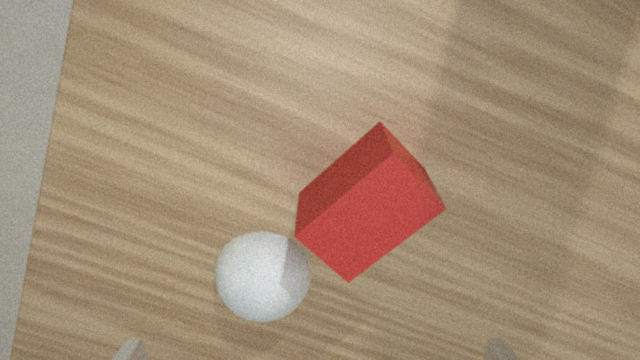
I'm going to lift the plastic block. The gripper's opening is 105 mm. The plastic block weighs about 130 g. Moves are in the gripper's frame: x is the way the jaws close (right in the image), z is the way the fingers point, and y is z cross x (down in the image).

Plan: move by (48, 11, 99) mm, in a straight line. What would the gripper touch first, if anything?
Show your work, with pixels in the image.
Path of the gripper's tip: (315, 355) to (409, 222)
Height above the table: 141 mm to 42 mm
After 102 mm, a finger hits the plastic block at (298, 240).
Answer: The plastic block
